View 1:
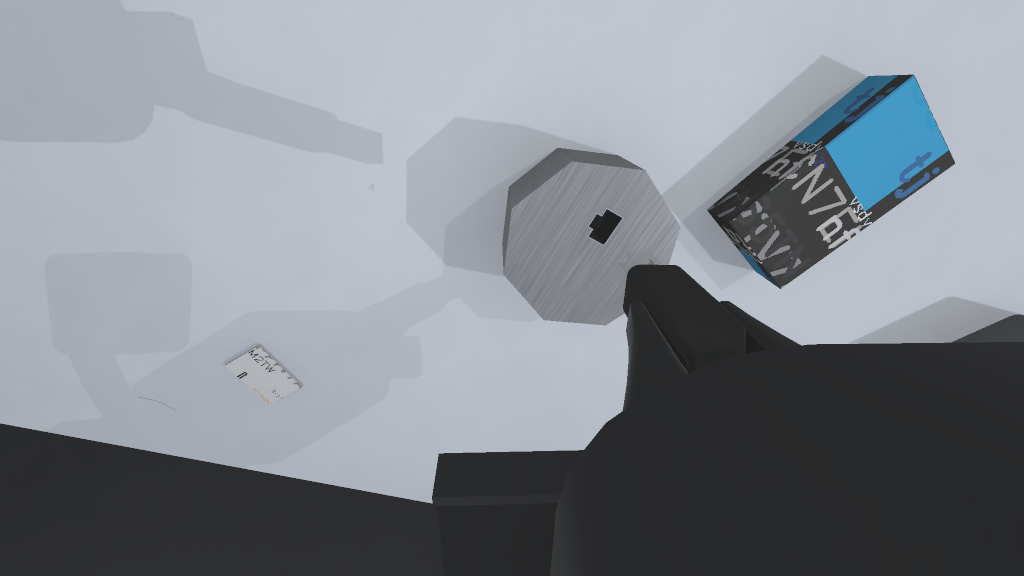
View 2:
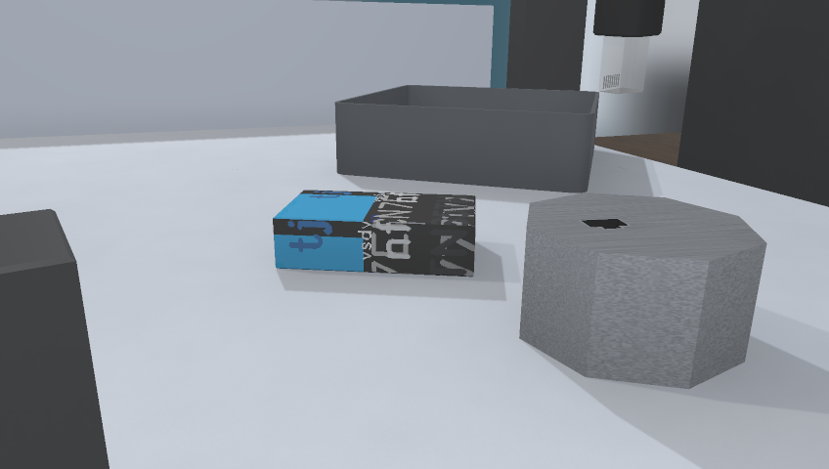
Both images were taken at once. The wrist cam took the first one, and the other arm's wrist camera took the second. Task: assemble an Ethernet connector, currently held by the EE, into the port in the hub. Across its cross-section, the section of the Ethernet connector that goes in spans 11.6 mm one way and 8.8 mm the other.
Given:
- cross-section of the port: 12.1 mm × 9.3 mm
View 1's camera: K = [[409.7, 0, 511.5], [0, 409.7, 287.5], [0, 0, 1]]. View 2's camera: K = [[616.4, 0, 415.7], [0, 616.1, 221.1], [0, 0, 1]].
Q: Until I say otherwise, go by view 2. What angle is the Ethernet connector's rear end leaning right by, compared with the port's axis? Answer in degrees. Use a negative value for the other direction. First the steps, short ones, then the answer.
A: Leading end at (620, 90)
20 mm back along its center line: (628, 15)
If it were straight, that would be at (628, 15)
The difference has a component of 0.2 px right
At about 3.89 px/mm, that's 0.2 / 3.89 = 0.1 mm
Its rear end leans asin(0.1 / 20) = 0° that way
So: 0

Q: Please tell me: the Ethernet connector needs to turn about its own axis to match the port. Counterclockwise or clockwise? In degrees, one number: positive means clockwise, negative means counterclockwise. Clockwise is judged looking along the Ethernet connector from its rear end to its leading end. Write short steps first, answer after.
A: Across its leading end, its midline runs from (607, 88) to (634, 92)
Matched to the port, that would run from (613, 88) to (628, 93)
So it's rolled about 29° counterclockwise
So: 29

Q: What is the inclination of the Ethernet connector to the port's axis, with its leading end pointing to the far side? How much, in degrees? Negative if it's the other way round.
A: 4
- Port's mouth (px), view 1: (605, 227)
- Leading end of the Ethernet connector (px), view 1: (635, 270)
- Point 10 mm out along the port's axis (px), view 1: (612, 236)
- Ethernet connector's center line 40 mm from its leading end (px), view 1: (690, 338)
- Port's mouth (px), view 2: (604, 222)
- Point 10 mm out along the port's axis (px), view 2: (607, 190)
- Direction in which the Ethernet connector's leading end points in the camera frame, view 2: [0.01, 0.93, 0.35]
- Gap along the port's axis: 38.8 mm
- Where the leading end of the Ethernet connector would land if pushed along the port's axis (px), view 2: (606, 222)
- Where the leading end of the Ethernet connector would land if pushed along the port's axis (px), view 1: (604, 229)

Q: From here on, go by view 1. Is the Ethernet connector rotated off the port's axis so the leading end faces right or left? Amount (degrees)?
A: Right, 2 degrees
